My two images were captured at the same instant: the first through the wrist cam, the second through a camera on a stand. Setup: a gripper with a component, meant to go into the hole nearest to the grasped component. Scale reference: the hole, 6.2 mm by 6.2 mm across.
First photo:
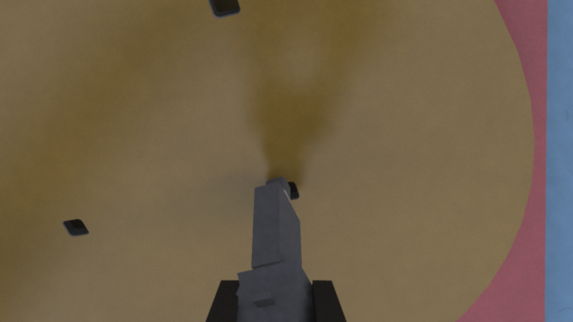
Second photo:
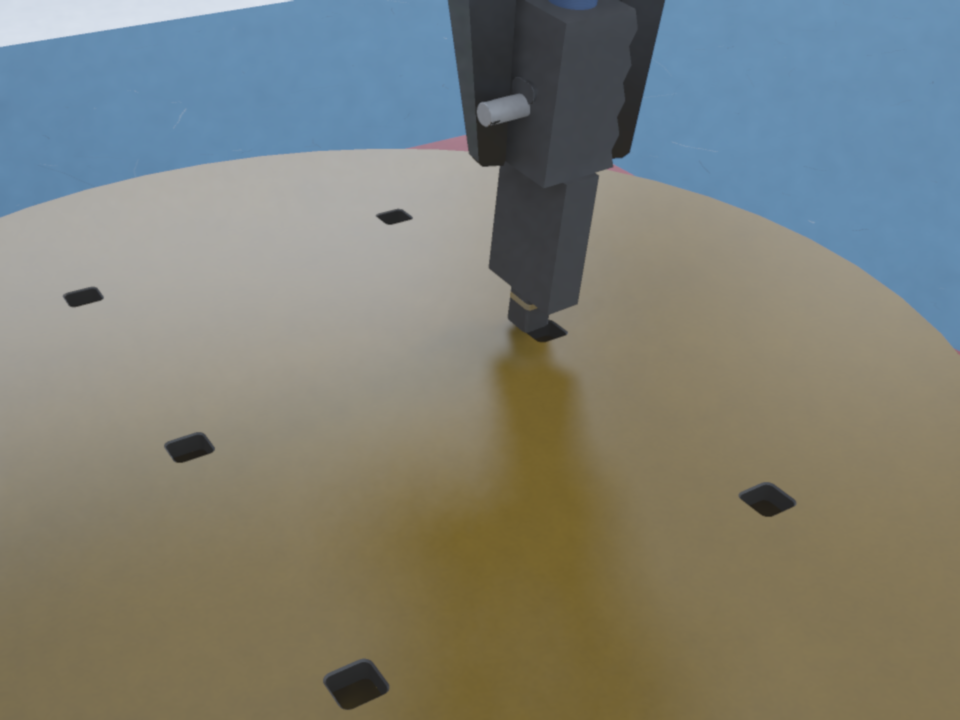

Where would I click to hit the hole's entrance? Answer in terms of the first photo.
[286, 191]
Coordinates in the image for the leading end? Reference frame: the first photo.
[277, 184]
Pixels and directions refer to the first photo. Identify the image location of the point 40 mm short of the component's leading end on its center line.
[278, 307]
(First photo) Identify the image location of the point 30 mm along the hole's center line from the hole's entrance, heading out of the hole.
[280, 269]
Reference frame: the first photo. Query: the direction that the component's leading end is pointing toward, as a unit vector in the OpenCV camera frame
[-0.01, -0.68, 0.73]
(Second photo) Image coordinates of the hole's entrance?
[545, 330]
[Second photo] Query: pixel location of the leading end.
[527, 321]
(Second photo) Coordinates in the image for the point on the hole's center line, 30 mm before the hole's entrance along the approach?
[549, 178]
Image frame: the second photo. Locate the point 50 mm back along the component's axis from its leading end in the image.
[562, 65]
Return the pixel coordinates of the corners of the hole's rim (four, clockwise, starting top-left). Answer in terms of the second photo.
[521, 328], [549, 319], [568, 333], [540, 342]
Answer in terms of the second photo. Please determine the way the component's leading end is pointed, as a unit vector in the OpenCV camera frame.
[-0.09, 0.79, 0.60]
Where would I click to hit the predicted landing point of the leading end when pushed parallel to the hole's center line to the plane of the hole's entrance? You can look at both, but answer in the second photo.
[527, 324]
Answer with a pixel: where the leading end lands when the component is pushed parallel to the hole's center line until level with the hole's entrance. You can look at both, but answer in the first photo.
[278, 183]
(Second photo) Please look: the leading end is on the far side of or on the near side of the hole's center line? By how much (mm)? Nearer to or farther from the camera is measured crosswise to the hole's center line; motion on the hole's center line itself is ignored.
Far side, 2 mm
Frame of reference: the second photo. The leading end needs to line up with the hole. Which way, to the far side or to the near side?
Near side
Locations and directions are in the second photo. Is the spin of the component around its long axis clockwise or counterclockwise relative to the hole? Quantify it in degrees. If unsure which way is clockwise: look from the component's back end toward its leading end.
Counterclockwise, 5 deg
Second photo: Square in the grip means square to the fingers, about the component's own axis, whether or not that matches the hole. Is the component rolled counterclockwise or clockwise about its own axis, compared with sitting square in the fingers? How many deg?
Counterclockwise, 21 deg
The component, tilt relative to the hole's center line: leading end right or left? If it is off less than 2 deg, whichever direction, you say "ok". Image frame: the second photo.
Left
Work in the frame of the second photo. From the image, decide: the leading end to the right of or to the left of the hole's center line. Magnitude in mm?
Left, 3 mm
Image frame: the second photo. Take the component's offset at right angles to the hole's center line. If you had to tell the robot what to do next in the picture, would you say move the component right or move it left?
I'd say move it right.
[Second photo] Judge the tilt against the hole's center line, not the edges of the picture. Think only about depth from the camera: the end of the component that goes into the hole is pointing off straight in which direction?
Away from the camera
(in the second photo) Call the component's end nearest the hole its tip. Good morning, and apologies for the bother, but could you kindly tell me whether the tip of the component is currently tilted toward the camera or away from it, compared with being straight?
Away
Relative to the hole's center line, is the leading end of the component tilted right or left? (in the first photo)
Left
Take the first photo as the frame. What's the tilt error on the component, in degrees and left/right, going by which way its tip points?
4° left
